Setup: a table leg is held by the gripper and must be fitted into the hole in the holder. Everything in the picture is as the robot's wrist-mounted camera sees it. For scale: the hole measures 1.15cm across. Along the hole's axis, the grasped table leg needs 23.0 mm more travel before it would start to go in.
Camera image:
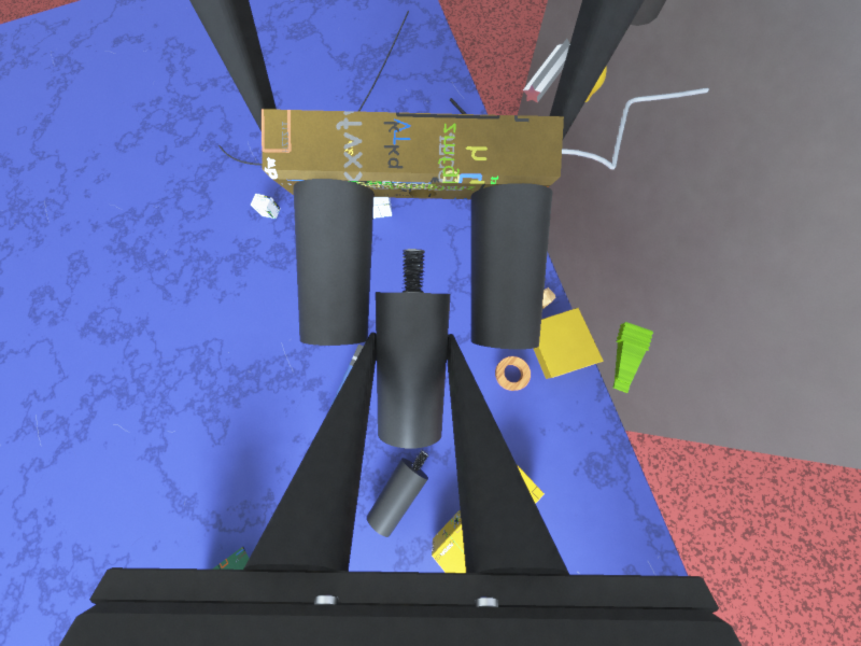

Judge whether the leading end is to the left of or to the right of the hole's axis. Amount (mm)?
Left, 3.2 mm
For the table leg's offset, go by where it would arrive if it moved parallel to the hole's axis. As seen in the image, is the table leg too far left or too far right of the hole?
Too far left
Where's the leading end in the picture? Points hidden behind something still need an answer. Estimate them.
(413, 250)
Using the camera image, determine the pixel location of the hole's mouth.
(422, 193)
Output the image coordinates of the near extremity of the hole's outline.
(423, 189)
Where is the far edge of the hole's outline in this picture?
(422, 197)
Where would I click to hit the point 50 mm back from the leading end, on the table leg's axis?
(411, 366)
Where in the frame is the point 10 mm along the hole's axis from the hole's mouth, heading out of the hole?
(422, 218)
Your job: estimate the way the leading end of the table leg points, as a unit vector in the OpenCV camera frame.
[0.02, -1.00, -0.05]
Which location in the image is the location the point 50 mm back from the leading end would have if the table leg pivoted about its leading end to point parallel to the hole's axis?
(411, 365)
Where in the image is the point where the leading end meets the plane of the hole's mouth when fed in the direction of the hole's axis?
(415, 195)
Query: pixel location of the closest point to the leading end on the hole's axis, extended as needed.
(421, 249)
